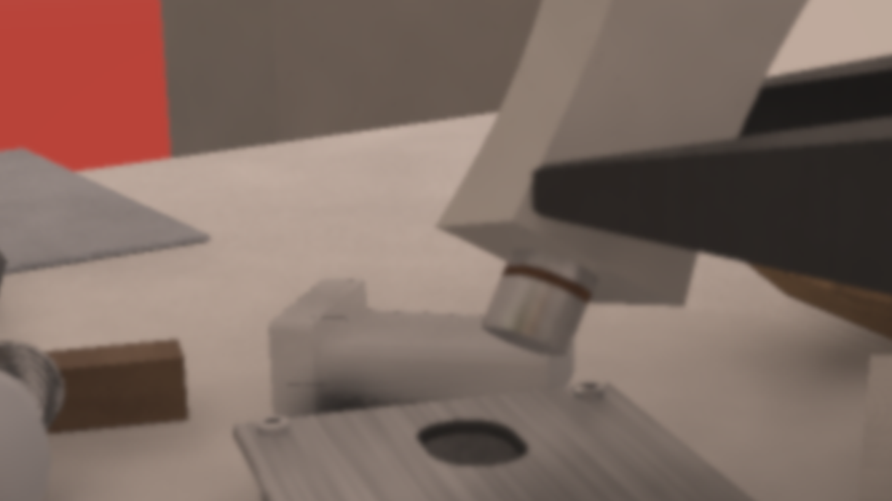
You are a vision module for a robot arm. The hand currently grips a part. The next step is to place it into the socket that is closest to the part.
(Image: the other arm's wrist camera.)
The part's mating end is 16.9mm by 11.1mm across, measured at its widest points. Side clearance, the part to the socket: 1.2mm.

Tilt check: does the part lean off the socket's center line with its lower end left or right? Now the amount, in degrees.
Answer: left, 24°
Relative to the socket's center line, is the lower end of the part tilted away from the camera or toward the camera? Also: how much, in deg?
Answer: toward, 25°
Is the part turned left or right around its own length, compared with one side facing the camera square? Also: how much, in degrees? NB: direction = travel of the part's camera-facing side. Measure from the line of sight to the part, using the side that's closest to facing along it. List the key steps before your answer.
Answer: Across its lower end, its midline runs from [491, 327] to [552, 356]
Square to the camera, that would run from [488, 327] to [556, 355]
So it's rolled about 22° right
Final answer: right, 22°
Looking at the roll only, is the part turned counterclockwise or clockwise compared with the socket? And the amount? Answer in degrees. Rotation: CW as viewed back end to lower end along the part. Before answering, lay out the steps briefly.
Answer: Across its lower end, its midline runs from [491, 327] to [552, 356]
Matched to the socket, that would run from [491, 327] to [553, 356]
So it's rolled about 2° counterclockwise
Final answer: counterclockwise, 2°
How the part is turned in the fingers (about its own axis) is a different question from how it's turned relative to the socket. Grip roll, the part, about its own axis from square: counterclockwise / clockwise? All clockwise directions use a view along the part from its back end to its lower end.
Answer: counterclockwise
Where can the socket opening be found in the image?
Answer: [471, 442]
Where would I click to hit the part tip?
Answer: [522, 341]
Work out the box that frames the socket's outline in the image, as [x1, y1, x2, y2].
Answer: [421, 420, 523, 464]
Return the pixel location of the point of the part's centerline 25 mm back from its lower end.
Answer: [587, 187]
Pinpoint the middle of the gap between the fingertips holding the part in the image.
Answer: [556, 159]
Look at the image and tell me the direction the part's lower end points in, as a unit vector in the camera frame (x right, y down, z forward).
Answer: [-0.40, 0.91, -0.08]
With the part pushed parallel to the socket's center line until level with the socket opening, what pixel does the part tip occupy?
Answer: [523, 437]
